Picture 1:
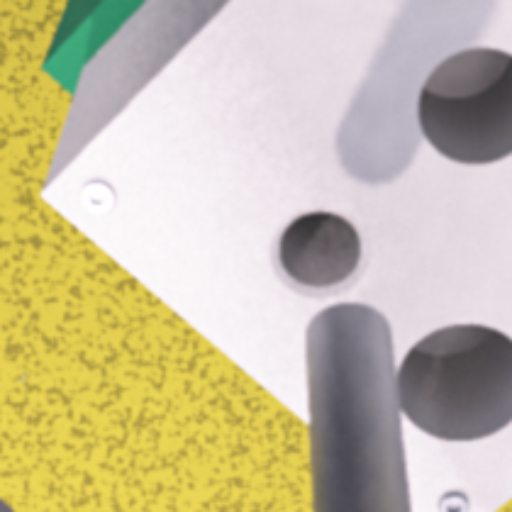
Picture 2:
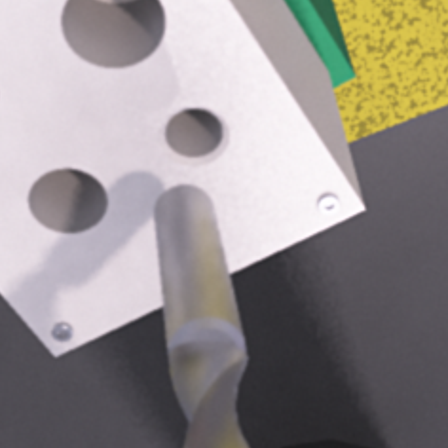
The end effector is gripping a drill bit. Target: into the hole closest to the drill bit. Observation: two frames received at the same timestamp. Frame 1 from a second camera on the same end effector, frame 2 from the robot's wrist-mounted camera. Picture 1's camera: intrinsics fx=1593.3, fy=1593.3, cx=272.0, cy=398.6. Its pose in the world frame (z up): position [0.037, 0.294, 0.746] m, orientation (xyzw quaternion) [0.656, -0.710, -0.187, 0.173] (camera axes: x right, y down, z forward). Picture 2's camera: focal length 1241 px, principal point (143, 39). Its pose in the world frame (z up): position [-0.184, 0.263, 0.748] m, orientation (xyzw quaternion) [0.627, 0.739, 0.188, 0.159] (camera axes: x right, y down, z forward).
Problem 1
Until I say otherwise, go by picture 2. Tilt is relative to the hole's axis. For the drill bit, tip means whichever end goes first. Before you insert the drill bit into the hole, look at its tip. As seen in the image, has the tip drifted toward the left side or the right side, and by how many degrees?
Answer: The left side, 2.8 degrees
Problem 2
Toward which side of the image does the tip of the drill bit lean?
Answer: Left
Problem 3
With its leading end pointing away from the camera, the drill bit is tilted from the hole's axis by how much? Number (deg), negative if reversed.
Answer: 12.0
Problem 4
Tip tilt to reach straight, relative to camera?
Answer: 12.0° toward the camera.
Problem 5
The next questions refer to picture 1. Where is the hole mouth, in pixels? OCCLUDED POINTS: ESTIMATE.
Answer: (320, 253)
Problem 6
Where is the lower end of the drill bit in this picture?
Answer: (347, 331)
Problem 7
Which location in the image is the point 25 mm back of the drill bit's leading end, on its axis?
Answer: (358, 470)
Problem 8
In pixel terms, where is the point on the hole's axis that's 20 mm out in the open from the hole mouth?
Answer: (324, 318)
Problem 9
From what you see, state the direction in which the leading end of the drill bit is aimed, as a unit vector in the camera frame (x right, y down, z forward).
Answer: [-0.02, -0.67, 0.75]
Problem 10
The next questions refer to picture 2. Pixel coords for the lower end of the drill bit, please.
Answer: (183, 210)
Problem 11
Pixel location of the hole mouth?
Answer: (194, 136)
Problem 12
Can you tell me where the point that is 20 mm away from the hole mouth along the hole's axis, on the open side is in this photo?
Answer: (198, 196)
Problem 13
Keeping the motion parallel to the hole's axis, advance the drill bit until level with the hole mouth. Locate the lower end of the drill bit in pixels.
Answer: (180, 135)
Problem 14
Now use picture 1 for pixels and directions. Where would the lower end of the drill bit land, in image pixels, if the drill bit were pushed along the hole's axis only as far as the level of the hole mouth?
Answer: (340, 250)
